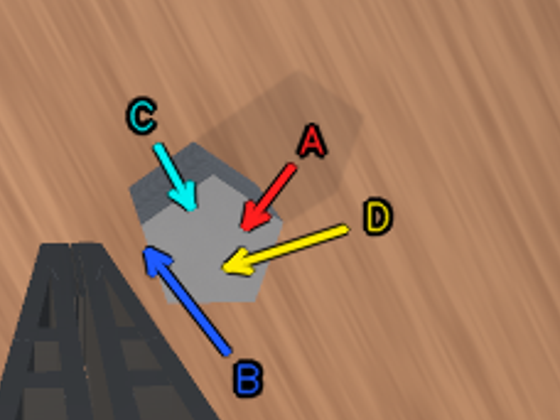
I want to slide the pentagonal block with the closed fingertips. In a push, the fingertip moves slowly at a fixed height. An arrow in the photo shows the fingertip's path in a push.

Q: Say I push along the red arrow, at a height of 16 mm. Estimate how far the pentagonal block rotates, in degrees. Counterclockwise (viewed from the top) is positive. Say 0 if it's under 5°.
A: -27
